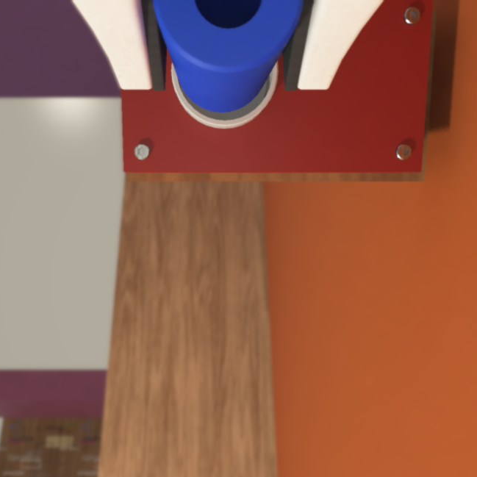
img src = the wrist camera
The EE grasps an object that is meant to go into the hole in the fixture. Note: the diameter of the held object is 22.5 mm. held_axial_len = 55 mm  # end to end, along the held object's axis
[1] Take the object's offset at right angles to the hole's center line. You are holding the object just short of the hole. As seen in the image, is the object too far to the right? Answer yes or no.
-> No

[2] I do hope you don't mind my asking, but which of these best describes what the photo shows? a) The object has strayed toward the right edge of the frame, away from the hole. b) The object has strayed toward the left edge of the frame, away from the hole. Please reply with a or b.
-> b

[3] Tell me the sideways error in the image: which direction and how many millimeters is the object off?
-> Left, 0.9 mm
